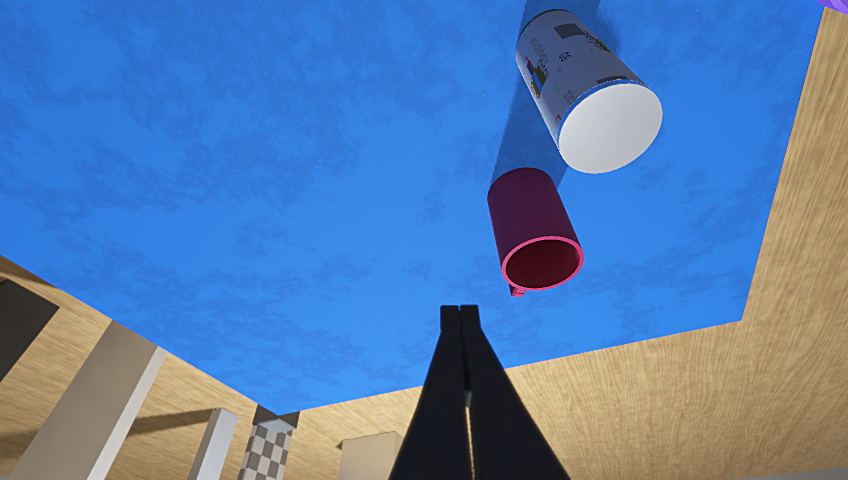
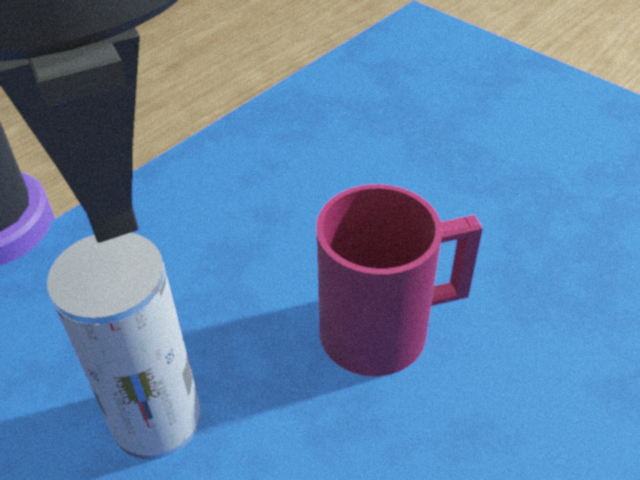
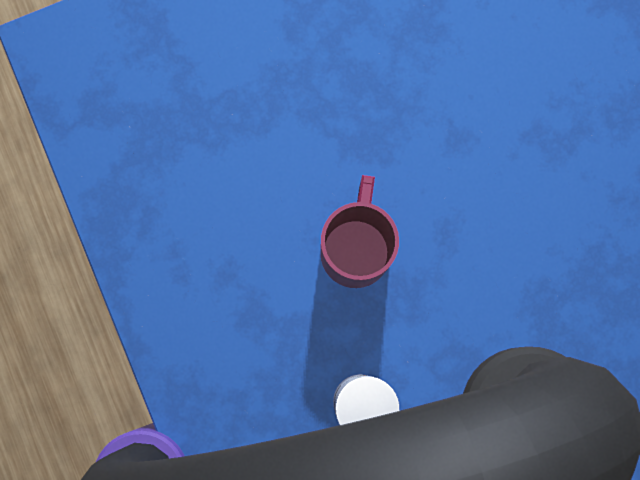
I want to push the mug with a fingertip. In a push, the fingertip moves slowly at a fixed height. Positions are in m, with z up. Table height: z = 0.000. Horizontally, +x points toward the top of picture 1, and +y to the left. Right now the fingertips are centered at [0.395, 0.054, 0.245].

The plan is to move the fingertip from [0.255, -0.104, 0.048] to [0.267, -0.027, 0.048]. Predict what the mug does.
It slides, and turns counterclockwise by about 35° (seen from above).
